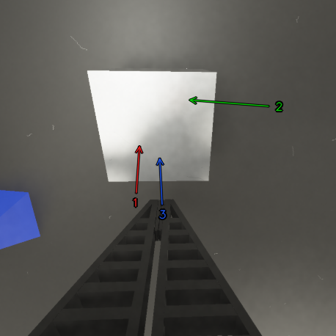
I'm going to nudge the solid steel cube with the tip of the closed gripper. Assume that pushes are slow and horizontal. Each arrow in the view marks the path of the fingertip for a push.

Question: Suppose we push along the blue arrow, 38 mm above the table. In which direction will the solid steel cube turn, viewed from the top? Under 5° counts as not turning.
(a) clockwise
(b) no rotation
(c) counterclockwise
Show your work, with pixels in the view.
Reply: The push goes from (162, 204) to (159, 158).
In the view, it goes mostly up.
The center of mass is at (160, 119). Projected to the push's height, it's at (158, 125).
The push's line passes through the center of mass.
Pushing up, through the center of mass, slides it with almost no turn.
Answer: b
